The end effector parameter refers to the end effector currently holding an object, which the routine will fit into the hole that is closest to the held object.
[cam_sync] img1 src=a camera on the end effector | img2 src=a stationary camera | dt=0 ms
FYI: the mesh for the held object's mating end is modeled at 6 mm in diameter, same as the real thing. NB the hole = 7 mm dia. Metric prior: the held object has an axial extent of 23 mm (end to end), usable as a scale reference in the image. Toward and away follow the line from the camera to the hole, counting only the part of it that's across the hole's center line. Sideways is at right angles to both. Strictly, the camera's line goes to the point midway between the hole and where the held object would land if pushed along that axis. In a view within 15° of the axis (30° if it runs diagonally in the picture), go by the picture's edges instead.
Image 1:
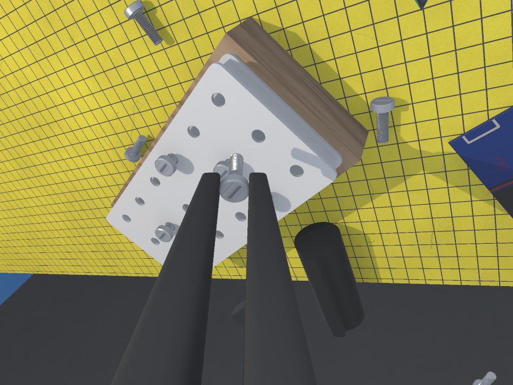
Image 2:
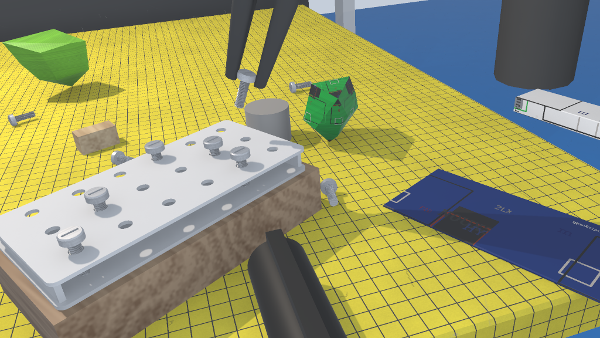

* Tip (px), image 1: (236, 158)
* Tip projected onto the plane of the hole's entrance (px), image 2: (243, 138)
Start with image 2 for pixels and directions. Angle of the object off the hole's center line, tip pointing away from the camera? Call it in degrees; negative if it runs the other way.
6
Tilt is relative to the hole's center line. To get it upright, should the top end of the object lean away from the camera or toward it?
away
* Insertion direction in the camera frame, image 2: [0.06, 0.88, 0.48]
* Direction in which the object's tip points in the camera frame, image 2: [-0.29, 0.82, 0.49]
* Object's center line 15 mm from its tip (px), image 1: (235, 180)
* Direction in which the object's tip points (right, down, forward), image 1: [0.00, -0.63, 0.77]
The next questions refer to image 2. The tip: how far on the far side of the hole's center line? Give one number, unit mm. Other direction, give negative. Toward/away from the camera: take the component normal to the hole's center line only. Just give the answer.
1
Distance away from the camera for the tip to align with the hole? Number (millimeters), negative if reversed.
-1
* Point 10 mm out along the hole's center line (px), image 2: (243, 124)
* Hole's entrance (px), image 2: (245, 139)
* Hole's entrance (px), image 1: (258, 136)
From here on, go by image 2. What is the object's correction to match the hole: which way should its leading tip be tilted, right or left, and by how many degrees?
Right, 20 degrees
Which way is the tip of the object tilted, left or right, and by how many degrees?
Left, 20 degrees
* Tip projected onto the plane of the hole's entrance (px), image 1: (255, 134)
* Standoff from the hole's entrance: 22 mm
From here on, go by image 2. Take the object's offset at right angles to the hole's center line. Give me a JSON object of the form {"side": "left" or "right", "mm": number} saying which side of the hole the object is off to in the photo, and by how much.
{"side": "left", "mm": 1}
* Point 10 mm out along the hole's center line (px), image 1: (250, 146)
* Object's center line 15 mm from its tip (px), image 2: (244, 84)
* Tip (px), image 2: (238, 106)
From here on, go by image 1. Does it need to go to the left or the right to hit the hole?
right
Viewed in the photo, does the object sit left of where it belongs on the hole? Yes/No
Yes
